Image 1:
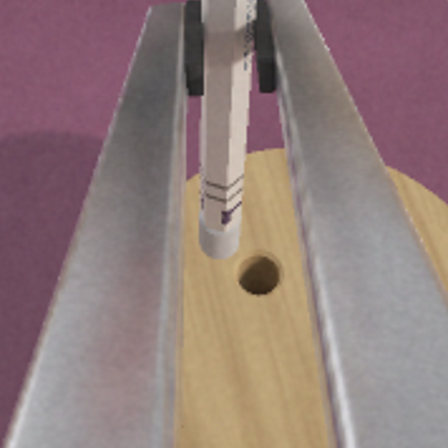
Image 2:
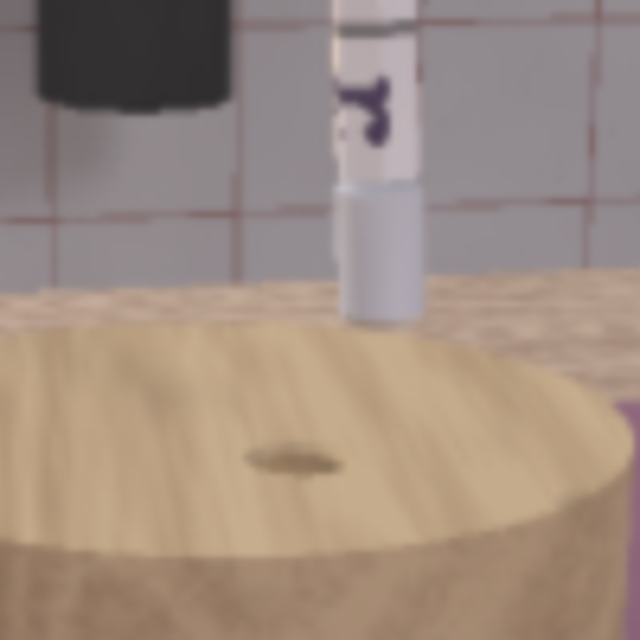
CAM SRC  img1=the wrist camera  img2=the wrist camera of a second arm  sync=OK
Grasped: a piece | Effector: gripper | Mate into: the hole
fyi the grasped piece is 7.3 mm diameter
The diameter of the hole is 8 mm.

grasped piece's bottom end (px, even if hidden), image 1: (219, 242)
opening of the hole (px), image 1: (258, 273)
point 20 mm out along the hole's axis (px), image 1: (255, 221)
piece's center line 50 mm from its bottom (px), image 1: (224, 103)
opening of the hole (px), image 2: (300, 458)
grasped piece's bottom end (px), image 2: (383, 323)
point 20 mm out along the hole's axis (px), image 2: (303, 227)
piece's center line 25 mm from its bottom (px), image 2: (374, 20)
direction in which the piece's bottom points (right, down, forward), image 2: [0.03, 0.97, 0.26]
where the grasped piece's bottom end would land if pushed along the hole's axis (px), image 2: (380, 462)
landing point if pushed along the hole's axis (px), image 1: (221, 273)

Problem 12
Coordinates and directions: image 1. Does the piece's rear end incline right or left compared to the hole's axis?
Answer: right

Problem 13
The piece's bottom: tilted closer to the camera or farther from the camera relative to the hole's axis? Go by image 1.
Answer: farther

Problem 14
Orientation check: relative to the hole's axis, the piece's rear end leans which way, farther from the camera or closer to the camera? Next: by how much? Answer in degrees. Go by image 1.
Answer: closer, 3.9°

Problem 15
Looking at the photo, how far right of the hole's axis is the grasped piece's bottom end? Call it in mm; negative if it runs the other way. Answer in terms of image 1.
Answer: -6.9

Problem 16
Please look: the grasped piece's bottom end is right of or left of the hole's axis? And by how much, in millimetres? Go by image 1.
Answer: left, 6.9 mm

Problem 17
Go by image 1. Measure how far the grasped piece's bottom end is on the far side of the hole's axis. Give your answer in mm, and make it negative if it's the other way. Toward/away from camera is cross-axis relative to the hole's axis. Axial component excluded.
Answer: 0.3

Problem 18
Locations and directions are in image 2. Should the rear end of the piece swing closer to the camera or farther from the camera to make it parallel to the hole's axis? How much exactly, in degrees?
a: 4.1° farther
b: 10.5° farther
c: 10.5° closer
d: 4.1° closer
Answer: d

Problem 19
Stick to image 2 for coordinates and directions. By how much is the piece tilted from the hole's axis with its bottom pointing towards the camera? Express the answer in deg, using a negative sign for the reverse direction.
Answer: 4.1
